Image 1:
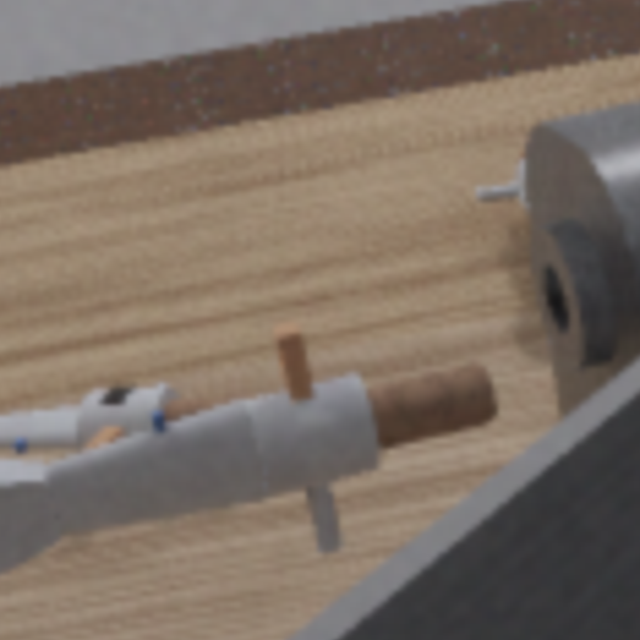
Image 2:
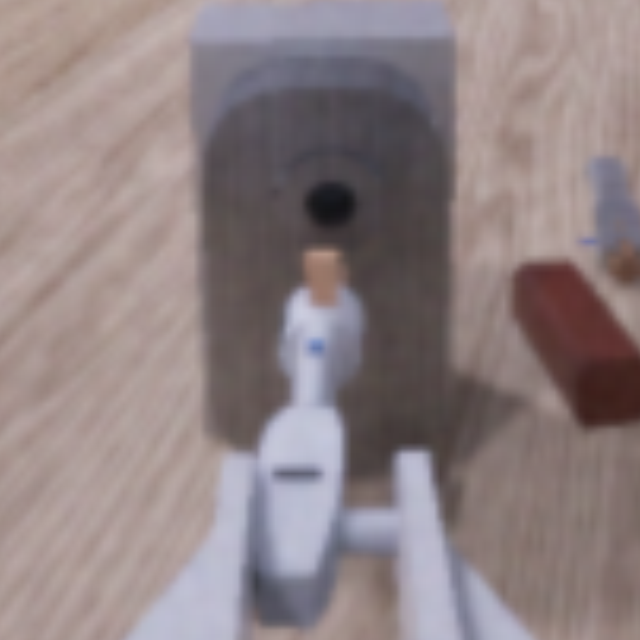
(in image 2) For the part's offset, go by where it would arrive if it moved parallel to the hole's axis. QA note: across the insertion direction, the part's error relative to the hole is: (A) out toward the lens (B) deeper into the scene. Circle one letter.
B

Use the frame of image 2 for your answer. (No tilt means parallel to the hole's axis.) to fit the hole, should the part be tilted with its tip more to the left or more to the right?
left

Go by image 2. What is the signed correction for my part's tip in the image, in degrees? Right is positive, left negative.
-3°

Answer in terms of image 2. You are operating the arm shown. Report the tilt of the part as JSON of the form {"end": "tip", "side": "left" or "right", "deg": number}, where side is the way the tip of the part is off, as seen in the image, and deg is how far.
{"end": "tip", "side": "right", "deg": 3}
